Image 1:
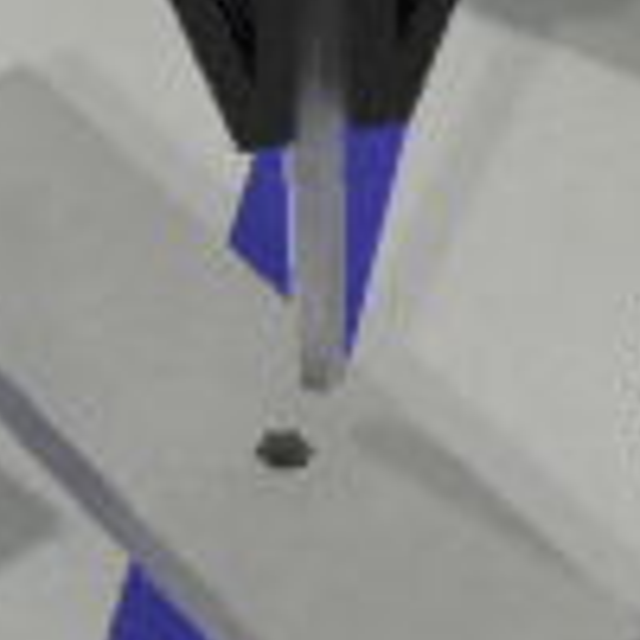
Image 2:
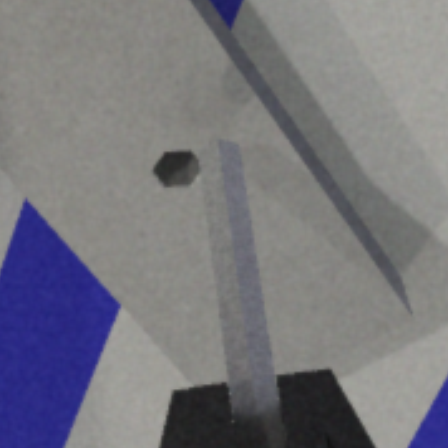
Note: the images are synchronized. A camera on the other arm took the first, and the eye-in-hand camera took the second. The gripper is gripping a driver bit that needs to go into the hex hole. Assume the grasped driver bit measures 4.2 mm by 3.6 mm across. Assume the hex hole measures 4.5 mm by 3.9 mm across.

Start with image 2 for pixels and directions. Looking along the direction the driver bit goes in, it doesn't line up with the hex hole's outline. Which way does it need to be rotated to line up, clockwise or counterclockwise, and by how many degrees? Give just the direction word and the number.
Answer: counterclockwise 24
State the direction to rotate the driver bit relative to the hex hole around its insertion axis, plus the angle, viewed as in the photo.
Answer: counterclockwise, 24°
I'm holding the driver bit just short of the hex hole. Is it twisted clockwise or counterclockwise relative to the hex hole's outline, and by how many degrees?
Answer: Clockwise, 24 degrees.
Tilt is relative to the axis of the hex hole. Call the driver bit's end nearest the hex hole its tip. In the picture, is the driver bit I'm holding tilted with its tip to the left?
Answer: No
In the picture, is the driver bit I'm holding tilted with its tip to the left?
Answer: No
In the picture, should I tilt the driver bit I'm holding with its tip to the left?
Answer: Yes
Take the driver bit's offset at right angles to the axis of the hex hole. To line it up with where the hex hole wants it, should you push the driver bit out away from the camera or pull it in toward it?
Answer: Push out
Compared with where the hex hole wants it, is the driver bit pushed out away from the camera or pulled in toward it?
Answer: Pulled in
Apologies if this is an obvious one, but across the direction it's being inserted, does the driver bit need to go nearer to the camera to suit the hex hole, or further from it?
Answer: further
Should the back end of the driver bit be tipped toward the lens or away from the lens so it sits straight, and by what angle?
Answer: Toward the lens, 4°
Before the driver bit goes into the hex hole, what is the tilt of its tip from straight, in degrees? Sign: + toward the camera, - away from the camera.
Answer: +4°
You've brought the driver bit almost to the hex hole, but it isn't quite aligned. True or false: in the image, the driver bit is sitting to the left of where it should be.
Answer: False
